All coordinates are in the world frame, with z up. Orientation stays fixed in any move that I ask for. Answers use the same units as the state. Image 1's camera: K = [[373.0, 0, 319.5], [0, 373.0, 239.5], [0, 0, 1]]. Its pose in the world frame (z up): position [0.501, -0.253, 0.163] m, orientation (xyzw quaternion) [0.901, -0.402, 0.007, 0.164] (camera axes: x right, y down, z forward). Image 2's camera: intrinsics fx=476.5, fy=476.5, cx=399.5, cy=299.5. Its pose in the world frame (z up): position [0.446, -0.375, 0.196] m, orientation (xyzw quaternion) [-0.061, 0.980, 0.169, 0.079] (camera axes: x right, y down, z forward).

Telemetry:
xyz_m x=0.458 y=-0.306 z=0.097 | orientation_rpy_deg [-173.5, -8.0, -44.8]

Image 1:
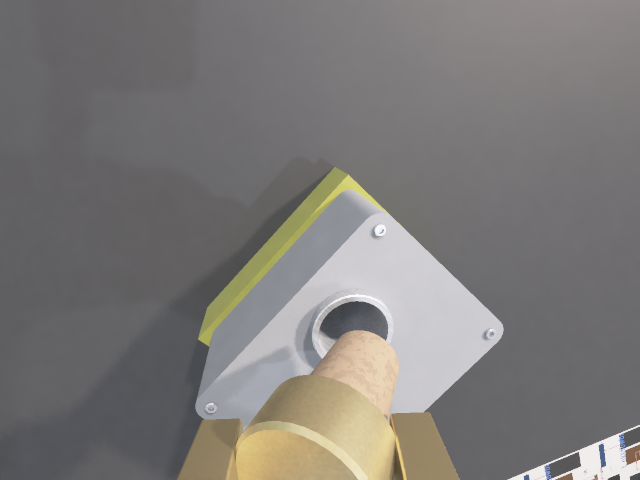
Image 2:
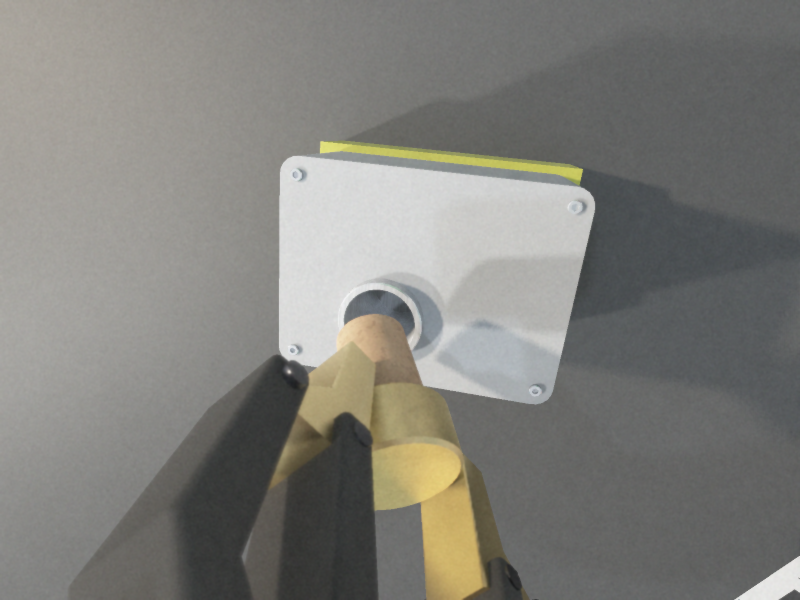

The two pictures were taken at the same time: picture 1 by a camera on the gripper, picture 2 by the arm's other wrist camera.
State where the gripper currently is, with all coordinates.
x=0.458 y=-0.306 z=0.097
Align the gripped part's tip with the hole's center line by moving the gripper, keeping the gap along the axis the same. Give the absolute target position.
x=0.458 y=-0.305 z=0.097
